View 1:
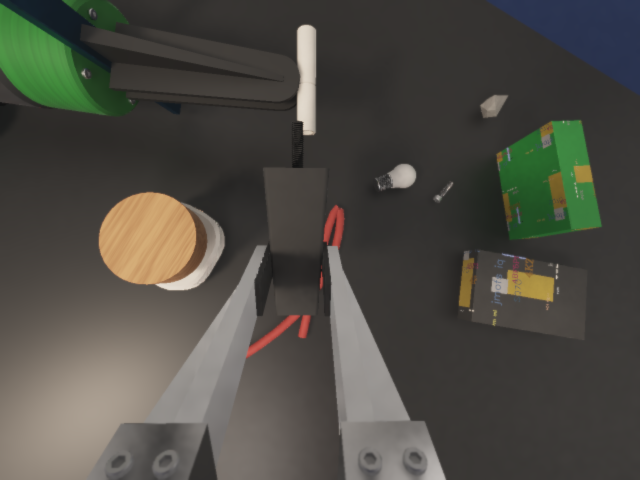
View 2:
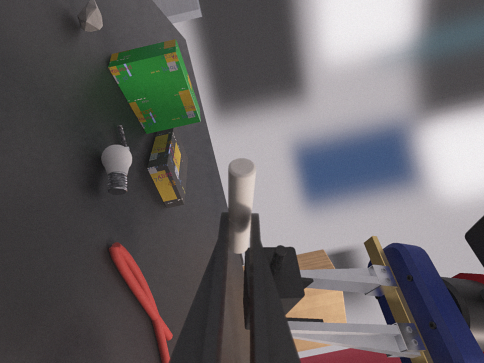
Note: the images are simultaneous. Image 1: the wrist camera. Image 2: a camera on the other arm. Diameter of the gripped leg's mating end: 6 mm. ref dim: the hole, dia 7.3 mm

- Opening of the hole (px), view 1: [306, 132]
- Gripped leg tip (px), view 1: [297, 122]
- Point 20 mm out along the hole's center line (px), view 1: [306, 169]
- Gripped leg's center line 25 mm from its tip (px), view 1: [297, 175]
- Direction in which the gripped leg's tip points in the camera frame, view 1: [0.01, -0.99, -0.12]
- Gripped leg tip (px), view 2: [281, 250]
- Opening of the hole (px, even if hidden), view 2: [238, 244]
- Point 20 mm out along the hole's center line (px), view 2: [237, 263]
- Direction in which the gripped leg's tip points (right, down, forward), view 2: [0.08, -0.68, -0.73]
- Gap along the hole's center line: 1 mm
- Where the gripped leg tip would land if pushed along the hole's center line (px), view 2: [281, 249]
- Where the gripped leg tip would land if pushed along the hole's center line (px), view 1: [297, 120]

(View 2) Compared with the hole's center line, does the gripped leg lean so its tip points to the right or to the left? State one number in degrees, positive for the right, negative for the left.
2.6

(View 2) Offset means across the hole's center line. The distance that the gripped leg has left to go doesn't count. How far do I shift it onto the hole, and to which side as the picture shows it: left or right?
21 mm to the left

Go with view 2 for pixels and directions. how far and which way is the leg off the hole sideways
21 mm right

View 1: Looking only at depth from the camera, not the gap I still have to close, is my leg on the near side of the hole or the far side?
It's on the near side.

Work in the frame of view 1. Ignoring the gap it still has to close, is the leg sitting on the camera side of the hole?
Yes

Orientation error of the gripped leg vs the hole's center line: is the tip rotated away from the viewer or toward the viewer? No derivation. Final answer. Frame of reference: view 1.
Toward

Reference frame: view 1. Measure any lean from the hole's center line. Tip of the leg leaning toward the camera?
Yes
